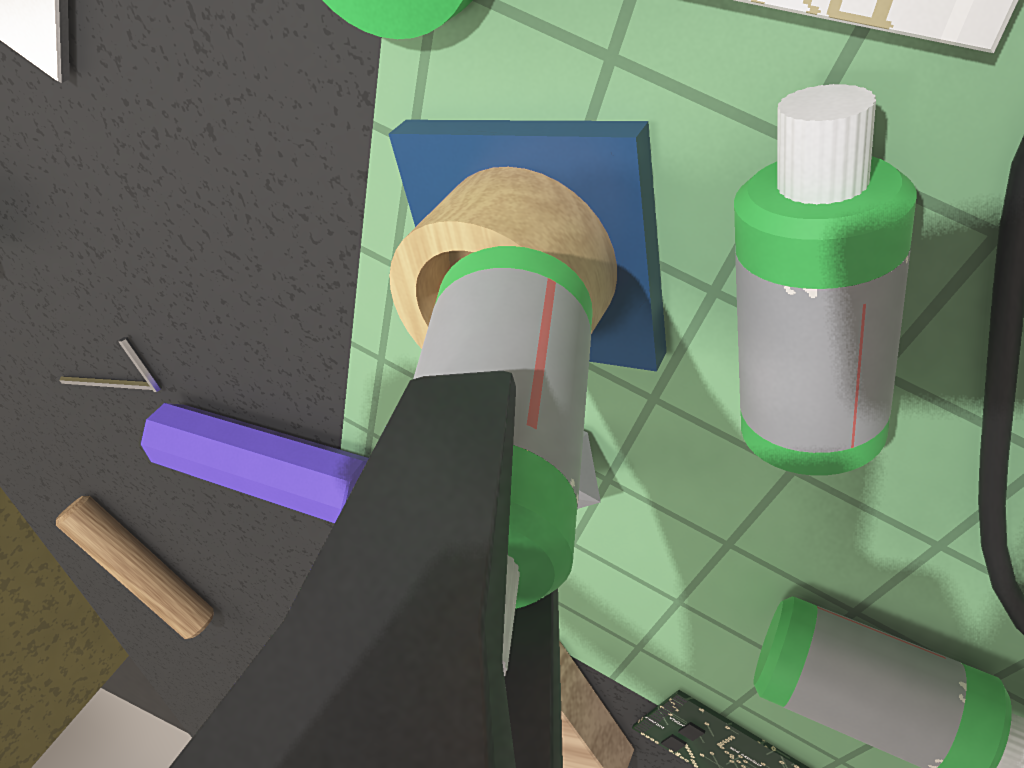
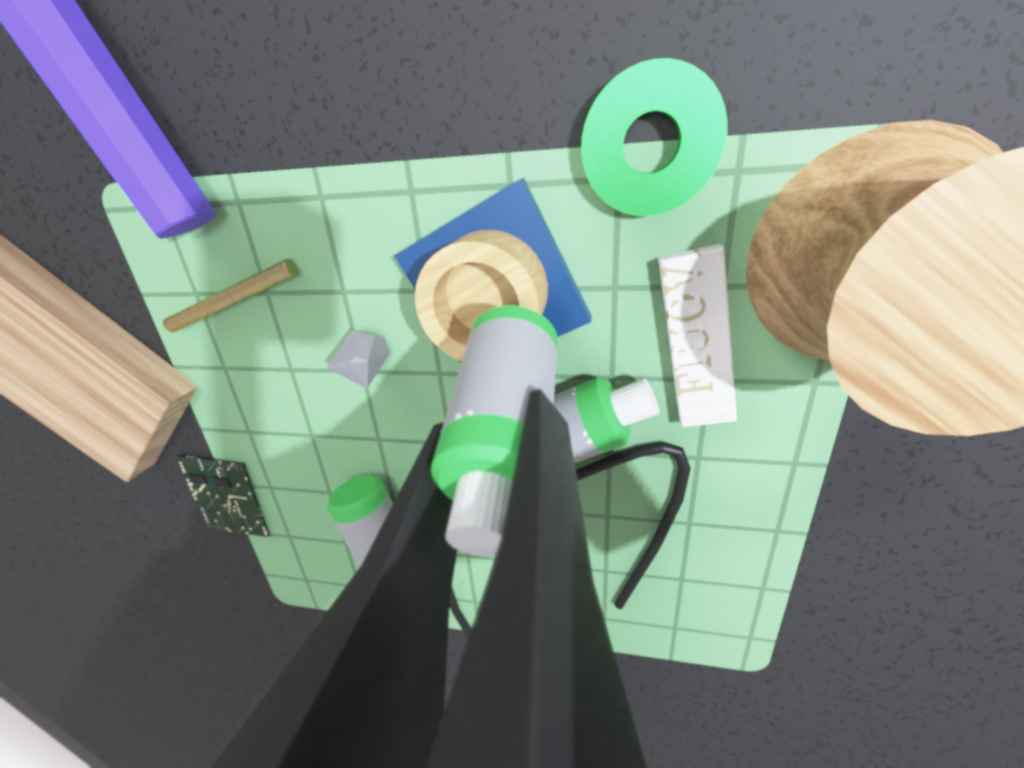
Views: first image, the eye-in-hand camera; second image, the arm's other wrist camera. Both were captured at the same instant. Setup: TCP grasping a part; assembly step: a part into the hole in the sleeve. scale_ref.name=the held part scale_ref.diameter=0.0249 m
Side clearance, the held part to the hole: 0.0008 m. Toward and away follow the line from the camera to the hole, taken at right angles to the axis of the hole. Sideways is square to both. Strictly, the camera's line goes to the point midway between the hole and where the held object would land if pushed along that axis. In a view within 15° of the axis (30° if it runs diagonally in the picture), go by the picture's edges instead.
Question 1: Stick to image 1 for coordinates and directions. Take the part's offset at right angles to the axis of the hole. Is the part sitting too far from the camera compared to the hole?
No
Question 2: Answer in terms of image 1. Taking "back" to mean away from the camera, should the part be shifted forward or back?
back
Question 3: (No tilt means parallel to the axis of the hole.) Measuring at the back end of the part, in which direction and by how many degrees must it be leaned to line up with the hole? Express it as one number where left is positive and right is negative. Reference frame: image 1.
+17°
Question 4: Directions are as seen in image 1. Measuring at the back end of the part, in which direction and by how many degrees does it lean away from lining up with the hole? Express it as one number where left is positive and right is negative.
-17°
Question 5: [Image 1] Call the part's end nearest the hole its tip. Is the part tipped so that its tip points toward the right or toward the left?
Its tip points toward the left.
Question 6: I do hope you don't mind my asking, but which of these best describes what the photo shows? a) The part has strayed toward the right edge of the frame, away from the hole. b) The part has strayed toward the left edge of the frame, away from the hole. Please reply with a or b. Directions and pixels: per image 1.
a
